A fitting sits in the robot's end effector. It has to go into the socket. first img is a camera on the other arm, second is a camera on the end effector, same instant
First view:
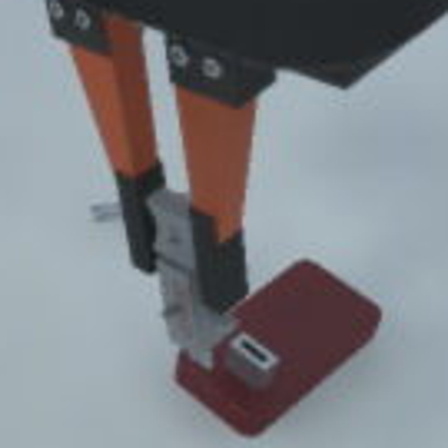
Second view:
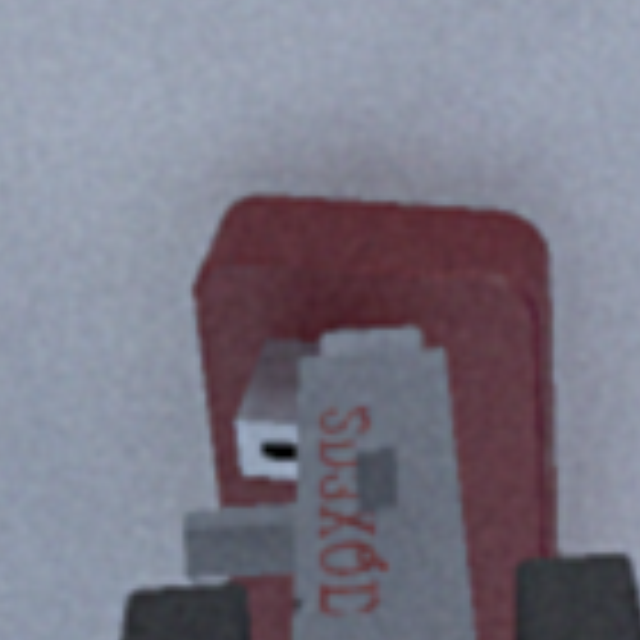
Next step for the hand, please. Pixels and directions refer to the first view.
Swing the fitting's back end 14° right and 2° closer to the camera, pivoting on its tip. Move the fitting 12.3 mm right and 8.9 mm farther from the camera. Then slide it straight in.
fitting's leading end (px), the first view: [201, 361]
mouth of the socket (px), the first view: [254, 351]
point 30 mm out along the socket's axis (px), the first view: [276, 272]
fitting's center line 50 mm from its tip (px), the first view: [178, 205]
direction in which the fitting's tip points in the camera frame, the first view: [0.20, 0.69, 0.69]
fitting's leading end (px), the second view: [371, 338]
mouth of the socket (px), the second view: [311, 454]
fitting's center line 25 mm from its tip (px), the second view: [382, 594]
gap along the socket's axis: 1.9 mm
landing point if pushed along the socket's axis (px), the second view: [375, 320]
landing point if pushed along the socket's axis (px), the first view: [199, 365]
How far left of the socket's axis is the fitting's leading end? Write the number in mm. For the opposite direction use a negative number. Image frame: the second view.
-1.9
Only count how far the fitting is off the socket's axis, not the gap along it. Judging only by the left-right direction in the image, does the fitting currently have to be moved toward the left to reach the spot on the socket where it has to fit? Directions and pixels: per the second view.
Yes
